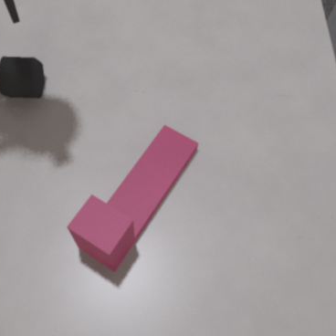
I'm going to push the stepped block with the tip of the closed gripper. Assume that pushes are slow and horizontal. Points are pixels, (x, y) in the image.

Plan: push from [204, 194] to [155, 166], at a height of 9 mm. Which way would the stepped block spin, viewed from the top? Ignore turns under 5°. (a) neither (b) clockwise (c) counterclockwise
c

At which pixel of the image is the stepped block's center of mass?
[125, 209]

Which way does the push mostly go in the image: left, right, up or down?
left
